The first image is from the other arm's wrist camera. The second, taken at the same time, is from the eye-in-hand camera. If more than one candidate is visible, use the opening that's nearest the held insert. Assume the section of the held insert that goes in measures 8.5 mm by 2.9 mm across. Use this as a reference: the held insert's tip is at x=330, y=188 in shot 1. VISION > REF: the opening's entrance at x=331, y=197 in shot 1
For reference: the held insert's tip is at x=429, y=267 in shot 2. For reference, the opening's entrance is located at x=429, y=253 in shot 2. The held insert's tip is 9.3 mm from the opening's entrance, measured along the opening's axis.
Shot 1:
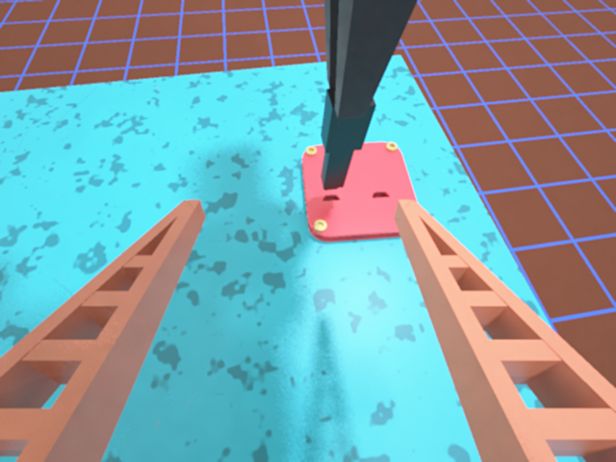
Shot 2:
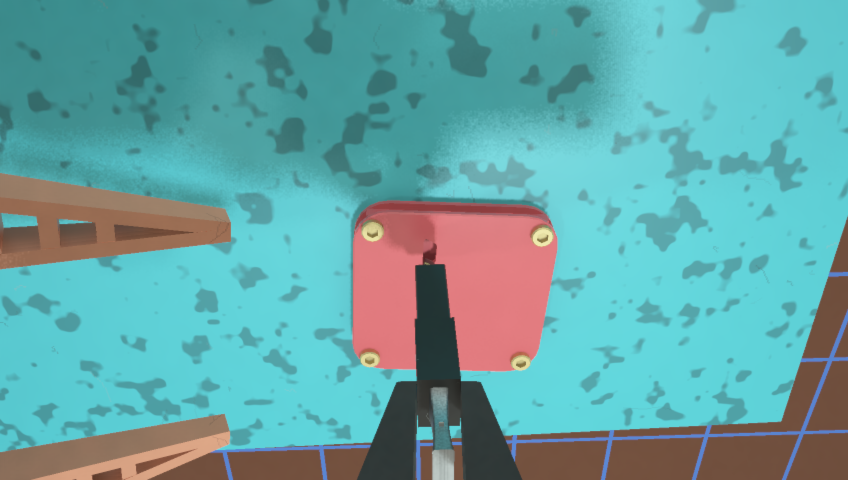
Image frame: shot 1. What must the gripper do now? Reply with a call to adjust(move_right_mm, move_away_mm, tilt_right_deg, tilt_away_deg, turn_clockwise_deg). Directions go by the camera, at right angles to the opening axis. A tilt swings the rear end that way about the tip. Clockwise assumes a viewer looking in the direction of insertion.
adjust(1.2, 0.9, -2, -1, 4)
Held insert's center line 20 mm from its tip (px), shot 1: x=336, y=160
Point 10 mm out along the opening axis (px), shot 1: x=333, y=186
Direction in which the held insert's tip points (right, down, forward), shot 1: [-0.06, 0.44, 0.89]
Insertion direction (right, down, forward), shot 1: [-0.02, 0.44, 0.90]
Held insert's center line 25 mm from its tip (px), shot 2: x=433, y=326
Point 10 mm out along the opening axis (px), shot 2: x=431, y=272
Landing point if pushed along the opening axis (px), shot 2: x=428, y=249
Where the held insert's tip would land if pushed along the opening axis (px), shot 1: x=328, y=198
